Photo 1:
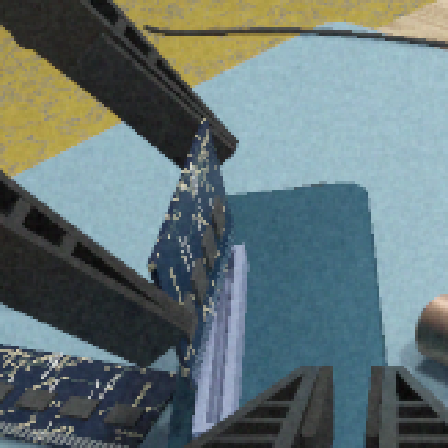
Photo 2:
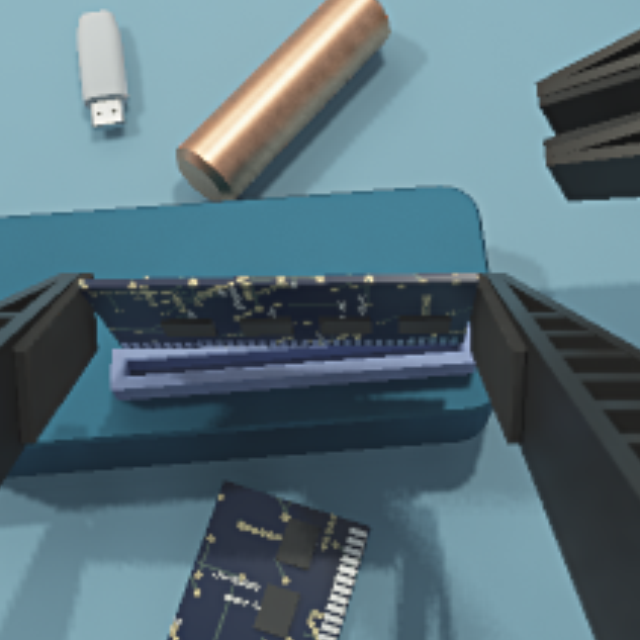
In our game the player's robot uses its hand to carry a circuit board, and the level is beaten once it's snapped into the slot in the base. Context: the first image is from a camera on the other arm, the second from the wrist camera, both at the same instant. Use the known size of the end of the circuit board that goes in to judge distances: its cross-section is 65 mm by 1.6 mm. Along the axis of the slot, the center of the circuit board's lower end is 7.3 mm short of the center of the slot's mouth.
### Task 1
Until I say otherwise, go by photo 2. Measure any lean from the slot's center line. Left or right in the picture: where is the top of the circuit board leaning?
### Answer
Left

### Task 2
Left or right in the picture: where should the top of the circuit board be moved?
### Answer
Right

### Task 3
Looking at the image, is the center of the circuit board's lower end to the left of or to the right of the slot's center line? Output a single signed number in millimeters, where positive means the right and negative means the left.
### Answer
-0.1

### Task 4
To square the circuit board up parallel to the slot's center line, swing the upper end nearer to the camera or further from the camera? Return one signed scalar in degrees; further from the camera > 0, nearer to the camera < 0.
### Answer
1.9

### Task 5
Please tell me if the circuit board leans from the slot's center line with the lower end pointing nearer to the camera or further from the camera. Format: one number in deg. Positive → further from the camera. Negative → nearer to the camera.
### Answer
1.9

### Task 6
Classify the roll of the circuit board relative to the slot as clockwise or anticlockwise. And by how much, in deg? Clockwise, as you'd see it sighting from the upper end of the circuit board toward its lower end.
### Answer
clockwise, 4.6°

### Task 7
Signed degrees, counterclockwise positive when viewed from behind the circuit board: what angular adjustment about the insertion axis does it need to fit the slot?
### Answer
+4.6
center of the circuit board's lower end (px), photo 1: (215,303)
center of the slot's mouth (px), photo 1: (221,327)
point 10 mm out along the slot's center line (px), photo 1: (212,295)
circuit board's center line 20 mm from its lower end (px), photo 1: (194,233)
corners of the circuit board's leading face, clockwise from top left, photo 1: (229,235), (235,235), (196,387), (189,388)
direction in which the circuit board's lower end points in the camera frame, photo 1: [0.12, 0.78, 0.62]
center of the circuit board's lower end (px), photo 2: (292,343)
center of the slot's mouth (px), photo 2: (294,355)
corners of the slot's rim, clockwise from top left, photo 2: (124,361), (460,335), (462,350), (124,376)
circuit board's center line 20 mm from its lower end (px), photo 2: (283,307)
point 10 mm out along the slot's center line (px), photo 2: (292,338)
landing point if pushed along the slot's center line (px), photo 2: (293,355)
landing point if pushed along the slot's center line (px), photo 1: (221,327)
